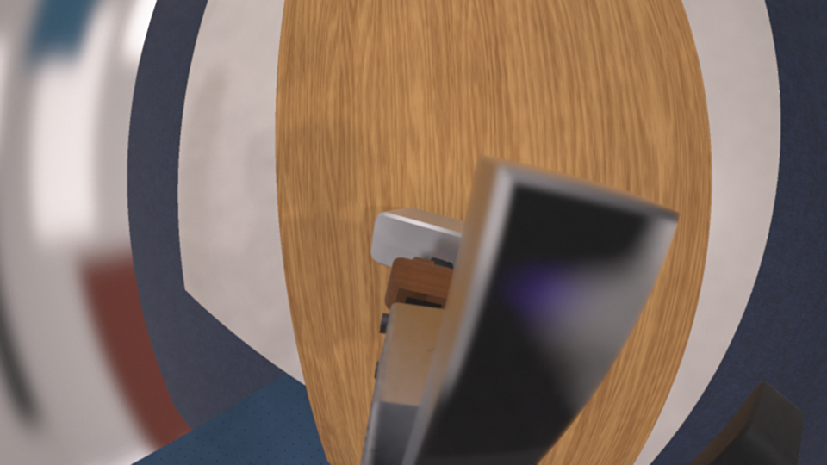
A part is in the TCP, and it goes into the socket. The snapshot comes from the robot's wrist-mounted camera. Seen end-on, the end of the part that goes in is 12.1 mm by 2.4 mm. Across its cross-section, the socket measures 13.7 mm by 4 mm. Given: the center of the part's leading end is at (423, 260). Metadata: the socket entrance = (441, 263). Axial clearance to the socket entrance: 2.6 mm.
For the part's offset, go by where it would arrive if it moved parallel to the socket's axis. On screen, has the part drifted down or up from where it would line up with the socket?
Up

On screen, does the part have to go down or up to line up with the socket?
Down

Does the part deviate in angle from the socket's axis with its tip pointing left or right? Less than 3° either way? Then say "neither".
left

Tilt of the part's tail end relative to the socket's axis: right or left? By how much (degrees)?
right, 23°

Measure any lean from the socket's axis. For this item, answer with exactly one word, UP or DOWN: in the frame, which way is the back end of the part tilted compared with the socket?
DOWN

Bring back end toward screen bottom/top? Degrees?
Toward screen top, 10°
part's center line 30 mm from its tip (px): (423, 290)
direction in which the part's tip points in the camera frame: [0.04, -0.33, 0.94]
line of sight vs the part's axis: 25°
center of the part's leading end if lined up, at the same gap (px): (439, 264)
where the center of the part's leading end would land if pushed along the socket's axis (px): (425, 259)
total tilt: 25°
